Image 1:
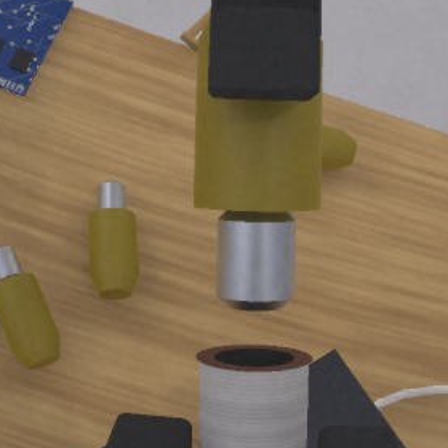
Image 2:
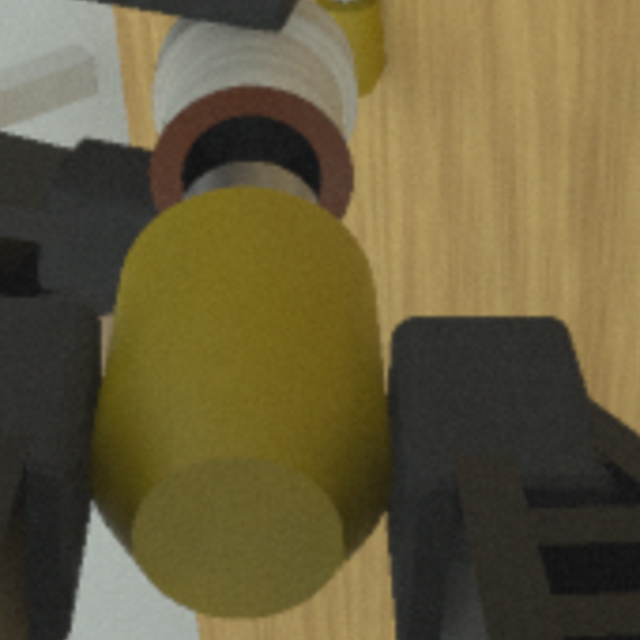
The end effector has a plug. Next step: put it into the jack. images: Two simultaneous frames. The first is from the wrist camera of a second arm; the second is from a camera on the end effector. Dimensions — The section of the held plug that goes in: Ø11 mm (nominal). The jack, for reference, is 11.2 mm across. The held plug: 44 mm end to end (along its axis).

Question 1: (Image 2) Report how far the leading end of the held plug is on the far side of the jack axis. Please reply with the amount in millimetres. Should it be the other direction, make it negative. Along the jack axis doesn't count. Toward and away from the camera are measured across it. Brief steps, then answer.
Image 2: tip at (250, 217), jack at (251, 177)
Image 1: tip at (255, 306), jack at (254, 357)
Let g be the gap along the axis, d the offset away from image 2's camera, and s the offset to the right in image 2
s ≈ 0.0 mm
In image 2 it looks 3.1 mm out along the axis: 0.41 g + 0.91 d = 3.1
In image 1 it looks 7.3 mm out along the axis: 0.97 g + 0.01 d + 0.24 s = 7.3
Solving: g = 7.5 mm, d = 0.0 mm
=> 0.0
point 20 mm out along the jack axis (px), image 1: (256, 218)
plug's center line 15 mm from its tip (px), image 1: (257, 200)
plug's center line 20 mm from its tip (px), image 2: (245, 339)
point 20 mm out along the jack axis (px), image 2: (247, 289)
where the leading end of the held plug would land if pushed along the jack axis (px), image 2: (252, 178)
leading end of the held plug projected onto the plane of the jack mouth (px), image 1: (254, 357)
